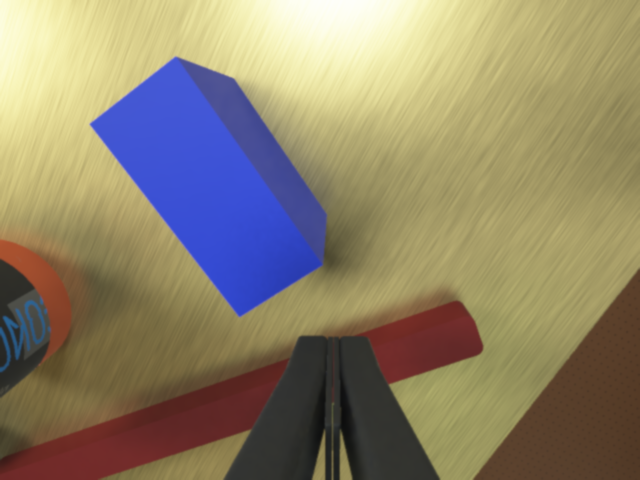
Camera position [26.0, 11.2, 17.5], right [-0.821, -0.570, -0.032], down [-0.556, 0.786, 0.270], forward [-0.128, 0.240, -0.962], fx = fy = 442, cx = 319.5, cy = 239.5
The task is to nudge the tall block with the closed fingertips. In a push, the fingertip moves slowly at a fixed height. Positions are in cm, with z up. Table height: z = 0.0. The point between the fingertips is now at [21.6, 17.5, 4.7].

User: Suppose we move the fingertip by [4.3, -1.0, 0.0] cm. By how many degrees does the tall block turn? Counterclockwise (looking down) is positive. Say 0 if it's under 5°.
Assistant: -23

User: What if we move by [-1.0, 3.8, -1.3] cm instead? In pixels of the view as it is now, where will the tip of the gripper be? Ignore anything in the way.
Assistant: [296, 432]

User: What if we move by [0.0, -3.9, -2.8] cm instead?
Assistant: [394, 246]

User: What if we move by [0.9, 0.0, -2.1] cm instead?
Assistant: [312, 320]

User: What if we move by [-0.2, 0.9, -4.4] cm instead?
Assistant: [324, 325]
